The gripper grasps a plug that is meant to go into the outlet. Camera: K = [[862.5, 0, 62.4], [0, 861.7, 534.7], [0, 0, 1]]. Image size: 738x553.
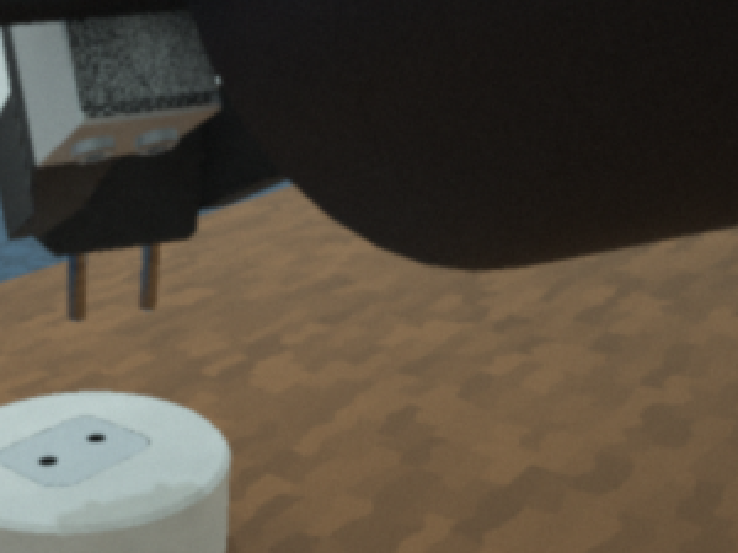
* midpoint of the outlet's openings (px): (72, 449)
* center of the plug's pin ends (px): (112, 314)
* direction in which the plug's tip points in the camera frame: [0.00, 0.81, 0.59]
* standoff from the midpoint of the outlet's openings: 43.6 mm
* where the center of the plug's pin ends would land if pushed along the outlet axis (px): (118, 470)
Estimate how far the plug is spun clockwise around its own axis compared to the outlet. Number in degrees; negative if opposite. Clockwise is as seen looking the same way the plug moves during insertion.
21
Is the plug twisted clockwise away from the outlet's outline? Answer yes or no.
Yes
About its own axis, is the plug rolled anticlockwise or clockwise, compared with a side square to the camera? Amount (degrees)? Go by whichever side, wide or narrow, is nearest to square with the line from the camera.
24 deg anticlockwise
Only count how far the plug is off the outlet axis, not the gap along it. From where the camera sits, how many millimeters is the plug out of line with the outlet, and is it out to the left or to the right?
12.4 mm, to the right
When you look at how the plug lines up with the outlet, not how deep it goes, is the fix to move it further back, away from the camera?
Yes
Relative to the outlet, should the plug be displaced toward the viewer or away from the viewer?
Away from the viewer
